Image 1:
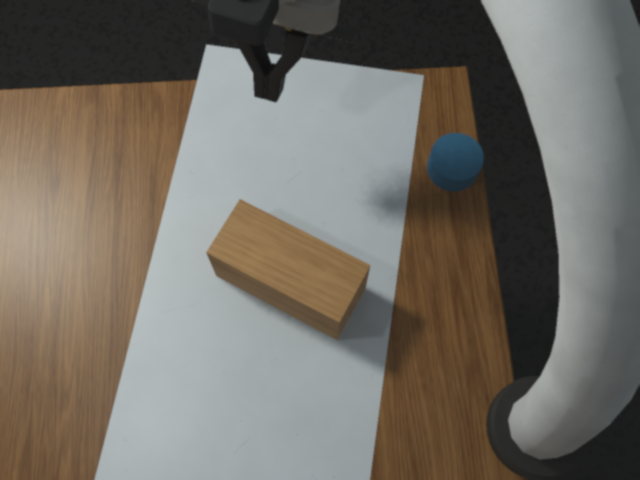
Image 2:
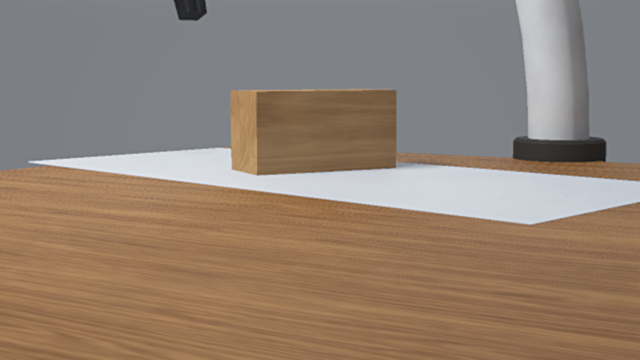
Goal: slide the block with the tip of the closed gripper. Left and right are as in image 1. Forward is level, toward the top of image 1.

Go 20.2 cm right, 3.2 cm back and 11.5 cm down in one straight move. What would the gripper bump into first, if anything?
The cylinder
